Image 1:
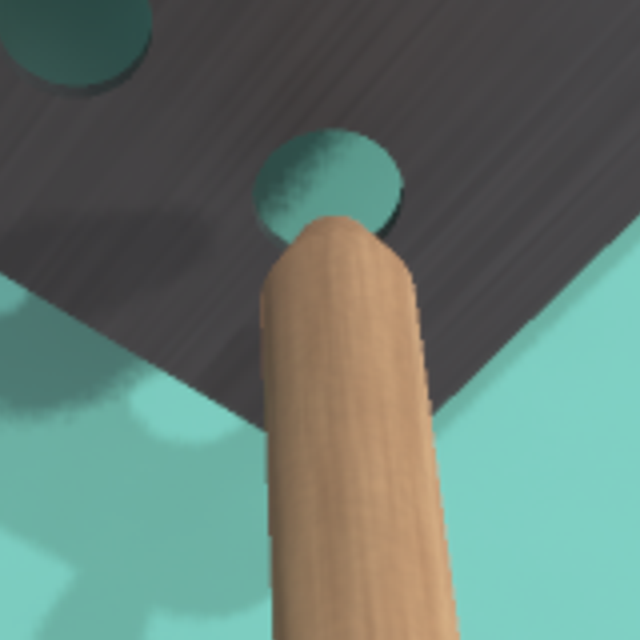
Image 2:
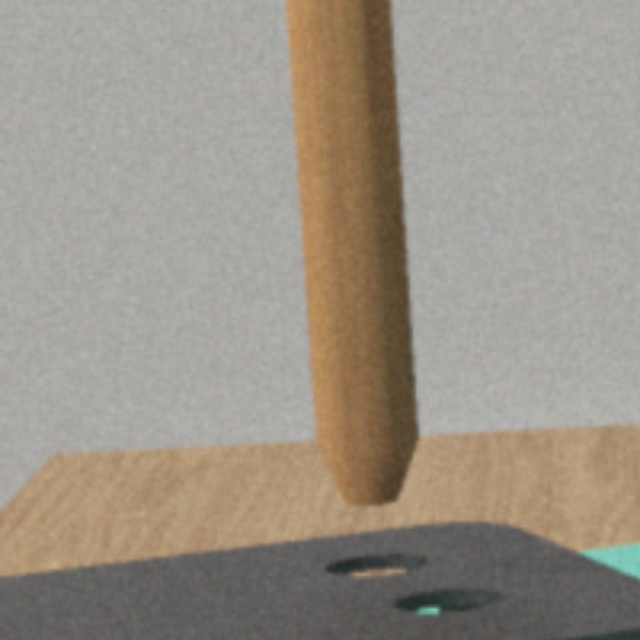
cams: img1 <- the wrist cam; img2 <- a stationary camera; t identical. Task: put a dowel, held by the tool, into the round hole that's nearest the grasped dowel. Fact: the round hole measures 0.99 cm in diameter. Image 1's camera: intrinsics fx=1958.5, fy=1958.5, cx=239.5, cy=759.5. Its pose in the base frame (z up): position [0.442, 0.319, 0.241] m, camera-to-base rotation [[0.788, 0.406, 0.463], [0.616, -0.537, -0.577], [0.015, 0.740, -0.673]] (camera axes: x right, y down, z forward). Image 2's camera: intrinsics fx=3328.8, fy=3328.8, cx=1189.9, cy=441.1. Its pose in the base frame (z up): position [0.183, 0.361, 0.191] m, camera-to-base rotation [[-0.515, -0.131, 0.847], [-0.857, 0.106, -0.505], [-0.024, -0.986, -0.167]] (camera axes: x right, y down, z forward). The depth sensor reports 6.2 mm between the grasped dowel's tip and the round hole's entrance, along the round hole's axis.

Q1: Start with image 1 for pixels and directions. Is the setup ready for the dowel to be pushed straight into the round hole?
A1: Yes. It's lined up and straight, so slide it straight in.
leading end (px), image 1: [333, 249]
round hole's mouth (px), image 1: [327, 198]
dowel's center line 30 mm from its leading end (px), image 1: [359, 567]
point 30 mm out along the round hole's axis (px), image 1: [352, 494]
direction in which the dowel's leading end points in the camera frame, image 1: [-0.02, -0.74, 0.67]
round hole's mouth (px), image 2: [377, 564]
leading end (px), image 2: [371, 501]
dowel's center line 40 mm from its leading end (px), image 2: [343, 80]
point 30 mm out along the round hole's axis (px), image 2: [357, 253]
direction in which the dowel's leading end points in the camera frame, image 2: [0.02, 0.99, 0.17]
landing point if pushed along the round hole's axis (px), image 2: [376, 564]
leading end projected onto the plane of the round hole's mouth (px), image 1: [328, 196]
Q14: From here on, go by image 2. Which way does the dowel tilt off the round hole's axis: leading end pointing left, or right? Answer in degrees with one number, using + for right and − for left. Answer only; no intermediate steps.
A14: 0
